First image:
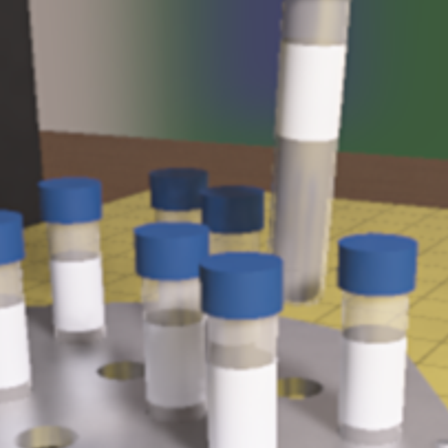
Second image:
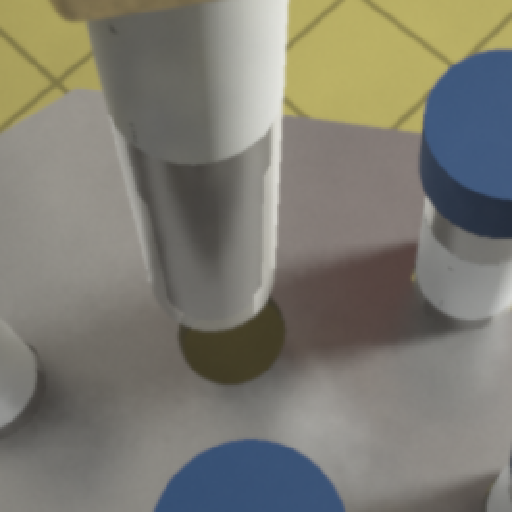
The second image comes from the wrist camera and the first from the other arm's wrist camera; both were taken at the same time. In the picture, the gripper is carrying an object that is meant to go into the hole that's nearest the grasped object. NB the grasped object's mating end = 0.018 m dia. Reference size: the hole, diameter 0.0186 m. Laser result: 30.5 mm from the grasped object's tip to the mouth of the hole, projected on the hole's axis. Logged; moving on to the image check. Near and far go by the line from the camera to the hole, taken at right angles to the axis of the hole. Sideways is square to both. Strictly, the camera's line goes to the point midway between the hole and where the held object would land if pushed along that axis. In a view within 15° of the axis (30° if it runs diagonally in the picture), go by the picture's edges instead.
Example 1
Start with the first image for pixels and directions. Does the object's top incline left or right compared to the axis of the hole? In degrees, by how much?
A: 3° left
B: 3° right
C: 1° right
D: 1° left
B
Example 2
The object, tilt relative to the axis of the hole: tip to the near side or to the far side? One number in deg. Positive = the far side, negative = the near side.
4
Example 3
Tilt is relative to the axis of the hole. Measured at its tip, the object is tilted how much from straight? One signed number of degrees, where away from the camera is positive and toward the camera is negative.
+4°
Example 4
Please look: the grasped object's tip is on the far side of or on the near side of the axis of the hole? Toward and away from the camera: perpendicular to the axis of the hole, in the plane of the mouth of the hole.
near side
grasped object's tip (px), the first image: x=294, y=296
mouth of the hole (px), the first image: x=294, y=387
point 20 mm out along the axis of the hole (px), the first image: x=295, y=328
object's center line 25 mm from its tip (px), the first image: x=299, y=217
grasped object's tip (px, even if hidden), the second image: x=212, y=274
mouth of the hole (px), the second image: x=231, y=332
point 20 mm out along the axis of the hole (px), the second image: x=217, y=293
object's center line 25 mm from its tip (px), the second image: x=205, y=196
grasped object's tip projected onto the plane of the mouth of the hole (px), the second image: x=235, y=337
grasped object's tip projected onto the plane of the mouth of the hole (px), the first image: x=292, y=388
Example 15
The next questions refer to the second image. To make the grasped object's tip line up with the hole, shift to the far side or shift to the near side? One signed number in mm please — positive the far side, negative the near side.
1
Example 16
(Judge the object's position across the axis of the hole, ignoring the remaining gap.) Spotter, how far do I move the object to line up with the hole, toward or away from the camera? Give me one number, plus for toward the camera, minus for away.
-1 mm
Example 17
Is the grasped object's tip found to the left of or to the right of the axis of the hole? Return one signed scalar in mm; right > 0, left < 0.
0
